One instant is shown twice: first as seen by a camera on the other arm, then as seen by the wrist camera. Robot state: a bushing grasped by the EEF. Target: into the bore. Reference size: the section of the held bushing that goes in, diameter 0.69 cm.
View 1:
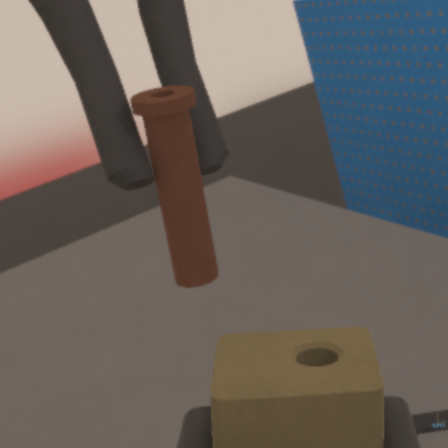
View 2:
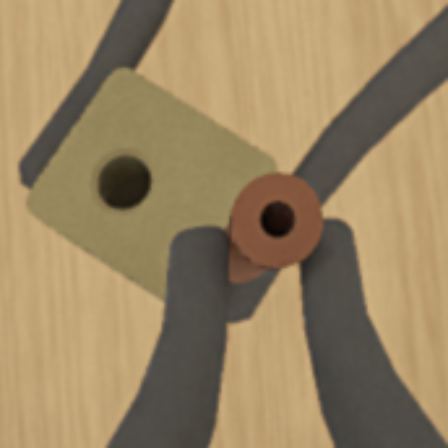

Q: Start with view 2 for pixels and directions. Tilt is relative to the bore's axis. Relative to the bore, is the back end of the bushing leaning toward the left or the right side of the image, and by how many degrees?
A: Toward the right side, 8 degrees

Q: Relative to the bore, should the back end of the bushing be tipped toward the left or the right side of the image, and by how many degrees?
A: Toward the left side, 8 degrees

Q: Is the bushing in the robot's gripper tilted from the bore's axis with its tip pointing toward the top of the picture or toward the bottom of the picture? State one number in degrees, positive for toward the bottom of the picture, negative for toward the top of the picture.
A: 1

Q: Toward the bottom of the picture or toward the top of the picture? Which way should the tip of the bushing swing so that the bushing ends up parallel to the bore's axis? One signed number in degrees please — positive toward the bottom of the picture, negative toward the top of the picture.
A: -1

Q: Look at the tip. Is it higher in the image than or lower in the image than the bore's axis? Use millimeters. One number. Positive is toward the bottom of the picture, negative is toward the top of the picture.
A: 10.1

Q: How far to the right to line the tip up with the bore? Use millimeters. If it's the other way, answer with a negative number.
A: -16.1

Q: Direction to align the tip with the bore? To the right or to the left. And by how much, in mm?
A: Left, 16.1 mm
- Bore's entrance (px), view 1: (317, 353)
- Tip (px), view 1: (197, 277)
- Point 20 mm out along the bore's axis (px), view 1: (315, 240)
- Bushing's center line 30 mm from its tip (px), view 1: (163, 98)
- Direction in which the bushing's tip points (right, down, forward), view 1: [0.09, 0.93, 0.35]
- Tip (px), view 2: (240, 252)
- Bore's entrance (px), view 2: (123, 181)
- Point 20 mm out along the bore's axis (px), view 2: (107, 158)
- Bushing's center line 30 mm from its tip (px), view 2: (276, 220)
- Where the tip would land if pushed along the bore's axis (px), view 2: (242, 262)
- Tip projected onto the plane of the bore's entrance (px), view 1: (201, 358)

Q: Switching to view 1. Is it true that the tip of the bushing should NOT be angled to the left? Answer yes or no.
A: no

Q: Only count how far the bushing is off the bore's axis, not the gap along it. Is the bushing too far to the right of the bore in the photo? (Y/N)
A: N

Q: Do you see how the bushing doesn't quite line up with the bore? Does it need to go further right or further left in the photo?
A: It needs to go further right.
